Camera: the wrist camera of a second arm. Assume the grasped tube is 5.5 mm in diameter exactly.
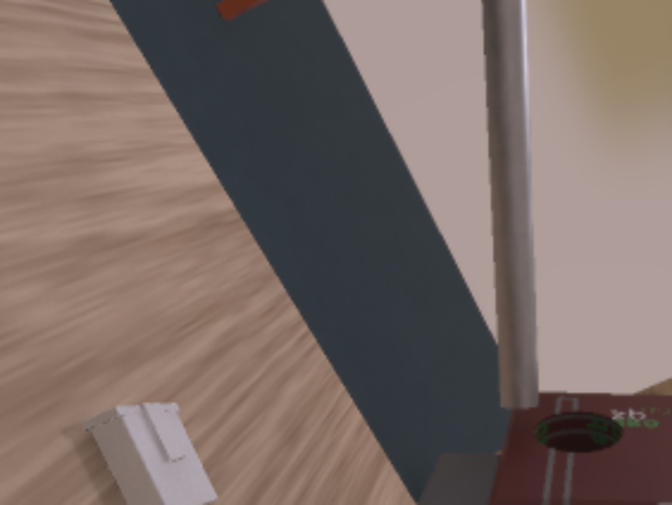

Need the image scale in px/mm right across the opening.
6.9
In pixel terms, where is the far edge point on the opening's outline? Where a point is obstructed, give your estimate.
[577, 411]
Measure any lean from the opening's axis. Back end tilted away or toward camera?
away
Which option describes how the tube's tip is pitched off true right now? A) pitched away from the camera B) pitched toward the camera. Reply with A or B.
B
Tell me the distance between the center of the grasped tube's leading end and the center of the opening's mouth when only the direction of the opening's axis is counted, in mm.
4 mm
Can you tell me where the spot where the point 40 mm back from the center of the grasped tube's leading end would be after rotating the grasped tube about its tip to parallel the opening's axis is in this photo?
[509, 97]
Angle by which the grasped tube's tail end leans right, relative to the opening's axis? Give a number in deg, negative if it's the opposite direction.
-1.1
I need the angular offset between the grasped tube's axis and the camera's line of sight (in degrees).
81.6°
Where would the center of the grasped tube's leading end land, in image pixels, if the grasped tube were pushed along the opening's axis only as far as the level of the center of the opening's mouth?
[520, 427]
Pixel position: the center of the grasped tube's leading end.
[520, 405]
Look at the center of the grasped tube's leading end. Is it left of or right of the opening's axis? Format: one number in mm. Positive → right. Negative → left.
-8
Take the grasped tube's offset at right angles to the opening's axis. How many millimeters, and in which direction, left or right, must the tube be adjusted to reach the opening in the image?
8 mm, right
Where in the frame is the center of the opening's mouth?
[578, 431]
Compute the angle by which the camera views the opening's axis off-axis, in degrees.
62.4°
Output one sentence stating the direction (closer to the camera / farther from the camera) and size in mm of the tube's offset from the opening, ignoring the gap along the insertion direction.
The tube is 1 mm farther from the camera.
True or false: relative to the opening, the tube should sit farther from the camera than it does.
False
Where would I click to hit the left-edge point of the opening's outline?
[533, 431]
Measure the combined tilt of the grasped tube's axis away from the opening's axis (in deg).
17.4°
